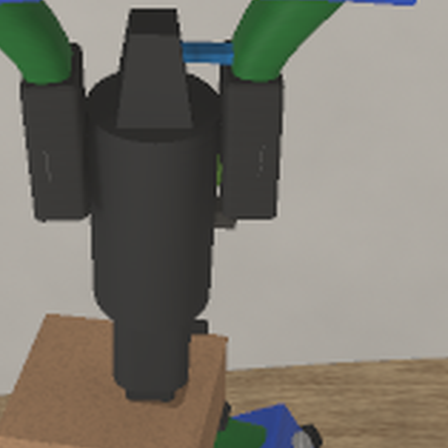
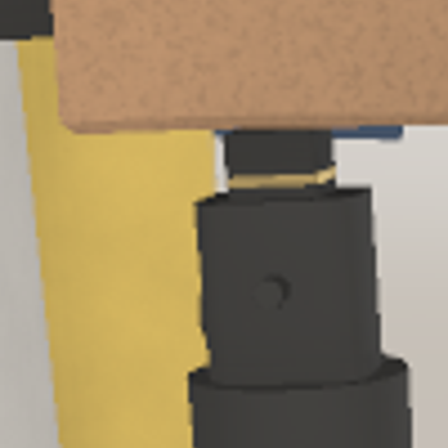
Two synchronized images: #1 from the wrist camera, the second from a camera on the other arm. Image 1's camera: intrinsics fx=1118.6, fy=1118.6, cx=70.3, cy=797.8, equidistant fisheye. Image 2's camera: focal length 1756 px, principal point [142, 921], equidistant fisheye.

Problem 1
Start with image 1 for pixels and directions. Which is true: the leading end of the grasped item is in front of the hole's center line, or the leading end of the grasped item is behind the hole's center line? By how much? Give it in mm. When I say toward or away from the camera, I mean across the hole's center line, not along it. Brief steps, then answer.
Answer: Image 1: tip at [150, 384], hole at [159, 385]
Image 2: tip at [277, 127], hole at [266, 118]
Let g be the gap along the axis, d the offset away from image 1's camera, and s the offset to the right in image 1
s ≈ -1.3 mm
In image 1 it looks 0.2 mm out along the axis: 0.73 g + 0.69 d = 0.2
In image 2 it looks 0.9 mm across the axis (right is positive): -0.97 d - 0.22 s = 0.9
Solving: g = 0.9 mm, d = -0.6 mm
So: 0.6 mm in front
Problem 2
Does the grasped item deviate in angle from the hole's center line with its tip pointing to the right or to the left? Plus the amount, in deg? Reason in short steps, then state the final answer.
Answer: Tip at [150, 384]
50 mm back along its center line: [153, 112]
If it were straight, that would be at [141, 100]
The difference has a component of 11.6 px to the right
At about 8.29 px/mm, that's 11.6 / 8.29 = 1.4 mm
Its rear end leans asin(1.4 / 50) = 2° that way, so its tip points to the left
So: 2 degrees left
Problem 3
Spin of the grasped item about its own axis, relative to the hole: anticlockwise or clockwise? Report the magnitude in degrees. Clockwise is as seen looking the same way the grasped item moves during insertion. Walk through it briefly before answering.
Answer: Across its tip, its midline runs from [125, 384] to [175, 384]
Matched to the hole, that would run from [126, 380] to [174, 388]
So it's rolled about 13° anticlockwise
So: 13 degrees anticlockwise
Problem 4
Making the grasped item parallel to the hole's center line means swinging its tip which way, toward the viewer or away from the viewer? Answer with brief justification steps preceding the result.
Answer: If it were straight, the grasped item would be seen about 47° from end-on
It's seen about 43° from end-on
Its rear end leans 47 - 43 = 4° toward the viewer, so its tip points away from the viewer
So: Toward
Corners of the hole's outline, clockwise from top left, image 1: [137, 364], [191, 371], [181, 408], [125, 400]
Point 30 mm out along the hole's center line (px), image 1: [156, 229]
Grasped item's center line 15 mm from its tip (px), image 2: [292, 309]
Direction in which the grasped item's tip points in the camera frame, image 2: [-0.10, -0.87, -0.48]
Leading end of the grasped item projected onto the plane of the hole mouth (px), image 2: [277, 117]
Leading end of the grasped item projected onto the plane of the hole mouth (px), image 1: [150, 388]
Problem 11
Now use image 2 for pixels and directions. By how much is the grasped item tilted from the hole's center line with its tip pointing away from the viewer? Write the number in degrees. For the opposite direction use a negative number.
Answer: 2
